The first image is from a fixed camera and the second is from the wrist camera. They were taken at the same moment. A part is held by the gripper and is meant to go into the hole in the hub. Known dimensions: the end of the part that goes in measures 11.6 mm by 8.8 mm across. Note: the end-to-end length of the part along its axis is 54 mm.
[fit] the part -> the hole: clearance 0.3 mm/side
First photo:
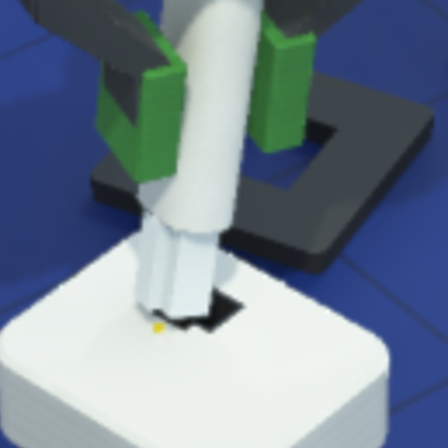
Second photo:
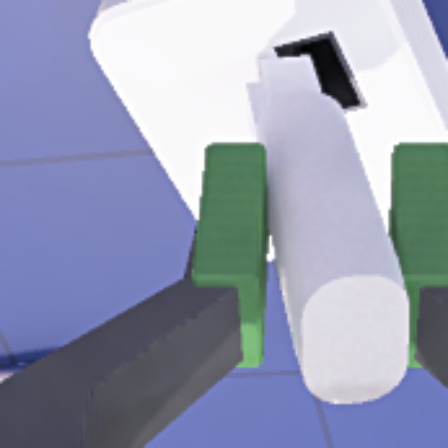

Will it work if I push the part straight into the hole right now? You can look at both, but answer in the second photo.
No. Swing the part's tail end 13 degrees left and 13 degrees away from the camera, pivoting on its leading end. Roll it 22 degrees counterclockwise, as seen from its tail end. Move the part 4 mm right and 2 mm towards the camera. Then guide it straight in.
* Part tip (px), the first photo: (171, 301)
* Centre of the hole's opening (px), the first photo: (195, 301)
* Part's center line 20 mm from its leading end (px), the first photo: (188, 182)
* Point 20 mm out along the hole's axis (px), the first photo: (193, 201)
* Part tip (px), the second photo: (285, 94)
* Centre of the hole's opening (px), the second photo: (321, 77)
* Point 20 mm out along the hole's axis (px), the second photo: (306, 174)
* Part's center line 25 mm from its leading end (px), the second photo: (313, 191)
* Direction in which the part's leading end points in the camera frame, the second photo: [-0.16, -0.49, 0.86]
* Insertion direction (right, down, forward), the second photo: [0.09, -0.64, 0.76]
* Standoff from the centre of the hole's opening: 3 mm
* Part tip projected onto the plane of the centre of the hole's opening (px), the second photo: (288, 82)
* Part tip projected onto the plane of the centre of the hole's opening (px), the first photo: (171, 314)
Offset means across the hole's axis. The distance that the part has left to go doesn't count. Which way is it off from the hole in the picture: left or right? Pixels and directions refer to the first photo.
Left
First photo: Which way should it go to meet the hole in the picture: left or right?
Right
